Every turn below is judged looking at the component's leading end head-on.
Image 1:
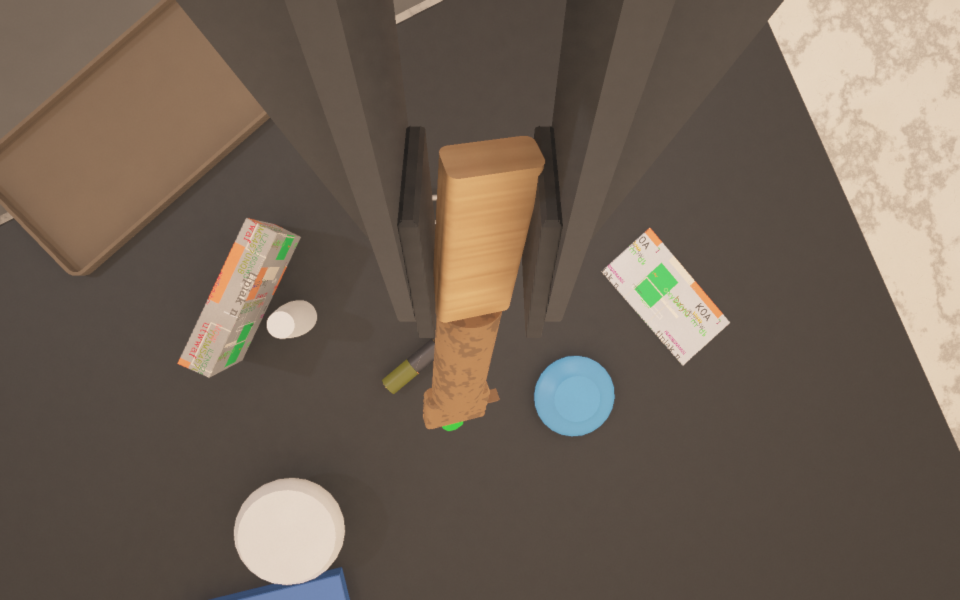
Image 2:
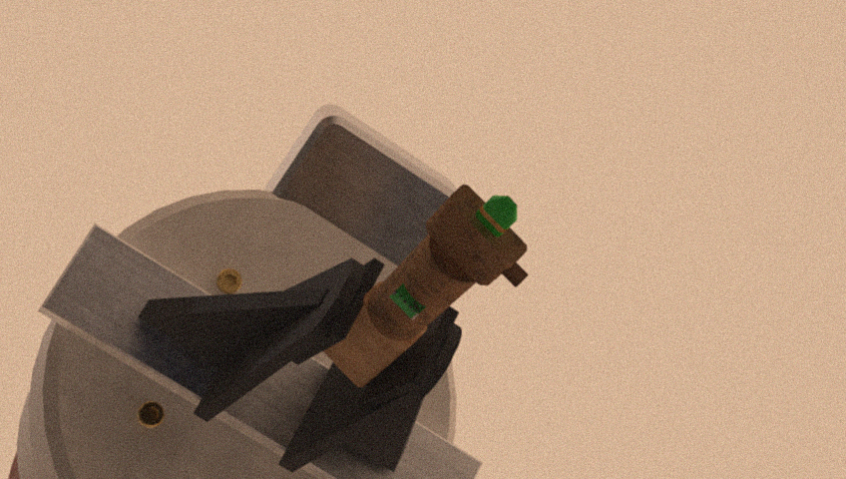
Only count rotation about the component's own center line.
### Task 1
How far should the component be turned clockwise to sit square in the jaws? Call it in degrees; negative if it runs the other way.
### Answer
-17.0

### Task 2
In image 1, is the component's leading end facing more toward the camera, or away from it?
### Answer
away
